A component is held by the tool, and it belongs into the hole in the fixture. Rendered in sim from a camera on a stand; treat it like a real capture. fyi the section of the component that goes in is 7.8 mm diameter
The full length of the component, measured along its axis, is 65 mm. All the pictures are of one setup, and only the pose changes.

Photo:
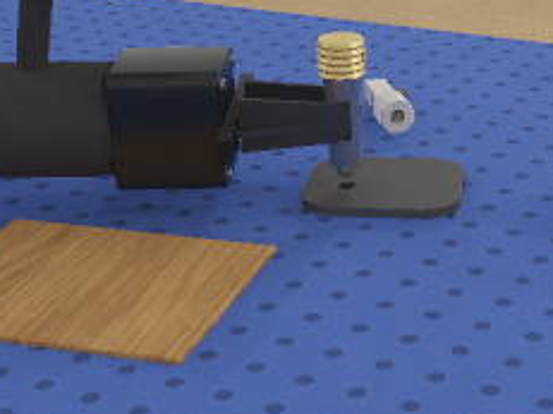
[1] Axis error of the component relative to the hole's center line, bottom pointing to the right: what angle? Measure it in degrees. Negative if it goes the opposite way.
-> 0
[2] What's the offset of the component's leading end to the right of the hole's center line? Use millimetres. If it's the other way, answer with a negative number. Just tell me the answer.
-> 0.0
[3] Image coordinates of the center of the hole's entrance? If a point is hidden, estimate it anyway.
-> [346, 185]

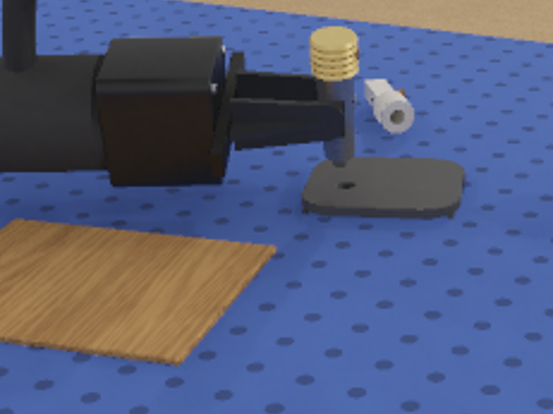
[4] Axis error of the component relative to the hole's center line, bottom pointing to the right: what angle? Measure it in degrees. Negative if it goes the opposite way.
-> 1
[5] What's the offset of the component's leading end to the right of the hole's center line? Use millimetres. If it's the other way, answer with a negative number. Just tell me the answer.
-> -2.4
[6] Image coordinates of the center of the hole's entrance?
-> [346, 185]

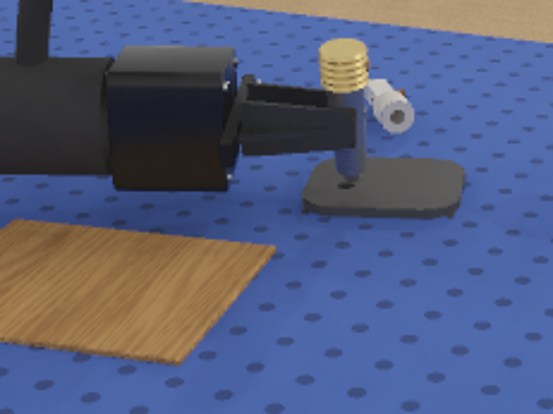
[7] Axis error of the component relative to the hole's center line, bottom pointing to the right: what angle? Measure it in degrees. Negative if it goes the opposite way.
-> 2
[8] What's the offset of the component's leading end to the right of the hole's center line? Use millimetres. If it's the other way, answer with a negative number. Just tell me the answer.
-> 3.0
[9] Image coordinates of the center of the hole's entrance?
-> [346, 185]

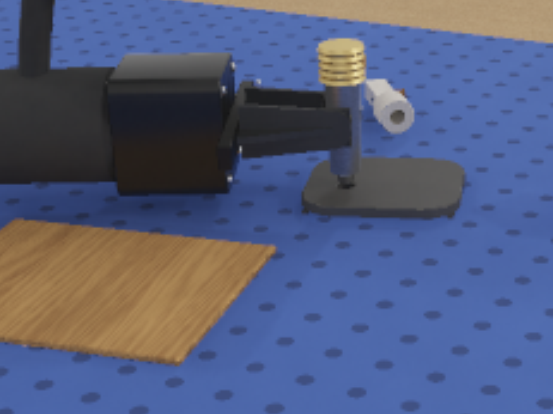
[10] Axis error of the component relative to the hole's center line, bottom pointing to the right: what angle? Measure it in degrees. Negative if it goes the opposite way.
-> 0
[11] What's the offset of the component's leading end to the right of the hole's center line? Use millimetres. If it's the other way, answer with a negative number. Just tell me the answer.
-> 0.0
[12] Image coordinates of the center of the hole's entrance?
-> [346, 185]

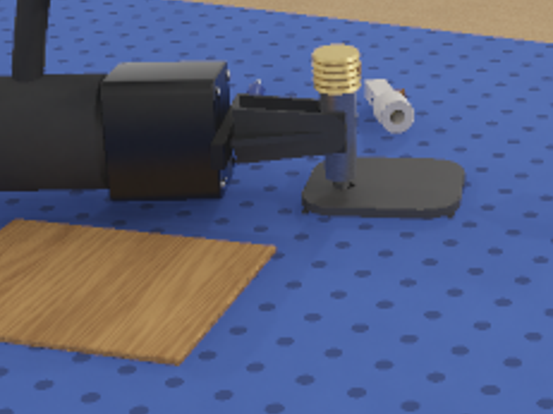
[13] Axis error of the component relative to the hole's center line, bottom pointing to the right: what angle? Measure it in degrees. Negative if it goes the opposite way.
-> 0
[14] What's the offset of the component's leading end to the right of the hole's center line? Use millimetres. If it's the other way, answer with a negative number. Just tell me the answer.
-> -2.2
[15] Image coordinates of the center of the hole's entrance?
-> [346, 185]

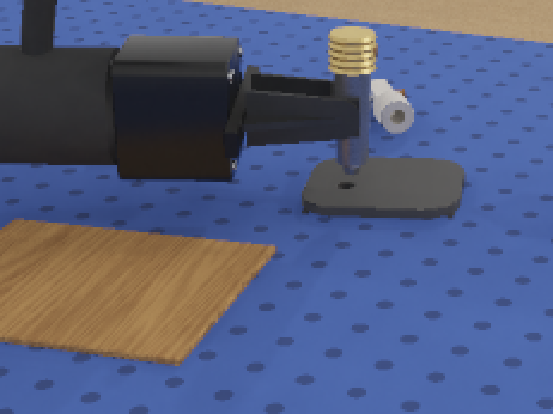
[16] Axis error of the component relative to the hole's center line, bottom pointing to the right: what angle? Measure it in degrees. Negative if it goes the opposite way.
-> -2
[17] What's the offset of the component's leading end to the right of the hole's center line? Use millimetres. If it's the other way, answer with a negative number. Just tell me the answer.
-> 2.9
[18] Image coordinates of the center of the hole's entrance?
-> [346, 185]
